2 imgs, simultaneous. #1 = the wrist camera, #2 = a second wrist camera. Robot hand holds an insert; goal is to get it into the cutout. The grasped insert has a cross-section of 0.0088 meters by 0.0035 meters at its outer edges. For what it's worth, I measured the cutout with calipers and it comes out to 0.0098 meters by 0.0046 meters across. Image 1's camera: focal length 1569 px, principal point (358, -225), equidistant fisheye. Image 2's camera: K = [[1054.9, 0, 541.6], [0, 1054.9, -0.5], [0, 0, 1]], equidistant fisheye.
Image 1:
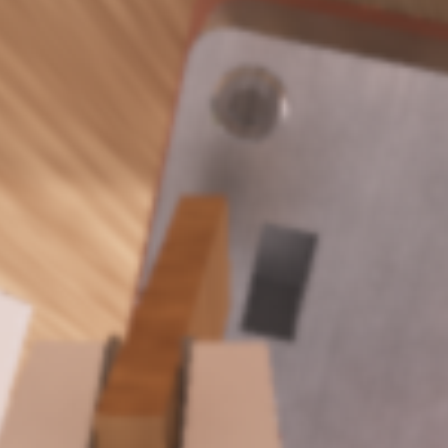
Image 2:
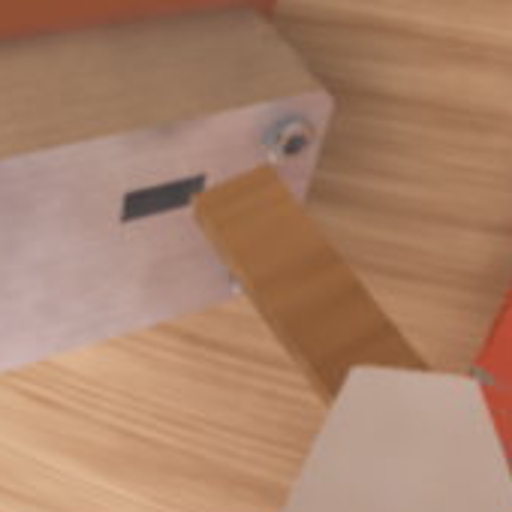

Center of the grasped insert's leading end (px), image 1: (206, 249)
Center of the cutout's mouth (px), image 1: (278, 283)
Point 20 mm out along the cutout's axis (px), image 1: (265, 377)
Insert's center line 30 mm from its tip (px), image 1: (159, 405)
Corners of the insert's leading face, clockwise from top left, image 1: (180, 194), (227, 194), (231, 302), (185, 302)
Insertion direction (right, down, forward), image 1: [0.00, -0.02, 1.00]
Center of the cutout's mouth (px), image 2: (163, 198)
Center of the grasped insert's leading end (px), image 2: (230, 190)
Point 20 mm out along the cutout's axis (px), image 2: (258, 340)
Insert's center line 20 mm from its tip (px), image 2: (339, 338)
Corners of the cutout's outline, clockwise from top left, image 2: (124, 193), (206, 173), (200, 202), (120, 223)
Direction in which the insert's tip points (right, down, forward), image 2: [-0.64, -0.58, 0.51]
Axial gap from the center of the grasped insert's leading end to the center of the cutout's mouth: 6.2 mm
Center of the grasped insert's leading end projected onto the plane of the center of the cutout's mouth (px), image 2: (202, 149)
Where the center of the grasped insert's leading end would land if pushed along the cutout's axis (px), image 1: (213, 225)
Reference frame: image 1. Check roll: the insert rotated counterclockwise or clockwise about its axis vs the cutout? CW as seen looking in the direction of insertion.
Counterclockwise
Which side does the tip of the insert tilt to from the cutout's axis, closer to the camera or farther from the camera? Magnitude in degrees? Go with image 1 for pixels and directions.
0.0°
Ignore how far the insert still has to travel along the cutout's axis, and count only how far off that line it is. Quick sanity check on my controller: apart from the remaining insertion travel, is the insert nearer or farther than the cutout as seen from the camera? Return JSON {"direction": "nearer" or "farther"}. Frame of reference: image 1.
{"direction": "nearer"}
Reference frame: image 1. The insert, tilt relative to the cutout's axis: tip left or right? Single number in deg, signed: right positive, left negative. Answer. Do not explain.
0.0
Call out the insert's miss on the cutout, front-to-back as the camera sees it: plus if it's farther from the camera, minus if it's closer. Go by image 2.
-3.4 mm
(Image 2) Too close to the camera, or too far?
Too close.
